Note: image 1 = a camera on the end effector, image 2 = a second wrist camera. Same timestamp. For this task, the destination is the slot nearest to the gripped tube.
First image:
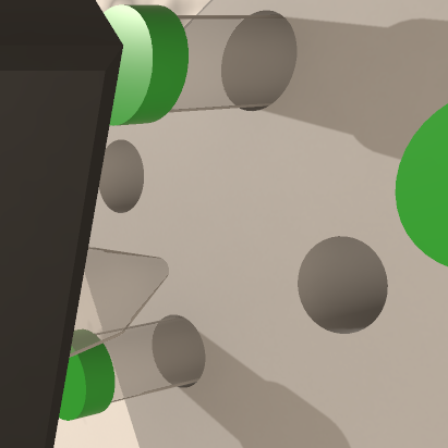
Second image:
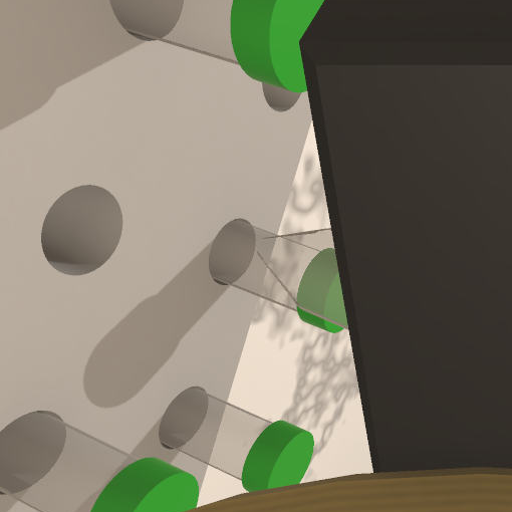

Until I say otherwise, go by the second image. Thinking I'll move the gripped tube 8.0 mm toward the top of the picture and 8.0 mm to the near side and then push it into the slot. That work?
Not yet. That move goes the wrong way. Swing the gripped tube's tail end 9.7° to the far side, pivoting on its tip. Shift the gripped tube 8.0 mm toward the bottom of the picture and 8.0 mm to the near side. Then push it straight in.
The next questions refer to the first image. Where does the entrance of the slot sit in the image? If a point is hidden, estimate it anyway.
(340, 285)
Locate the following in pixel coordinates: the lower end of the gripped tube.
(160, 268)
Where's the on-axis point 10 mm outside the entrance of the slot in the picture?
(292, 295)
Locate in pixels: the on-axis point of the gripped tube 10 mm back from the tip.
(109, 288)
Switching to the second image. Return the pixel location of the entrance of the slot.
(84, 230)
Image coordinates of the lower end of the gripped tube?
(264, 247)
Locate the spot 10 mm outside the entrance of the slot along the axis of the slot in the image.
(134, 250)
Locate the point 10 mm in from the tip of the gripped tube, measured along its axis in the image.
(311, 266)
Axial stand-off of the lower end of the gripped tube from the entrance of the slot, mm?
25.9 mm
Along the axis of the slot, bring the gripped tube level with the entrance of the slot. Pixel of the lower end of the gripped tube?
(138, 199)
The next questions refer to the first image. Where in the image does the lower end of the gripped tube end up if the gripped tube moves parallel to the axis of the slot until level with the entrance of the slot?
(285, 247)
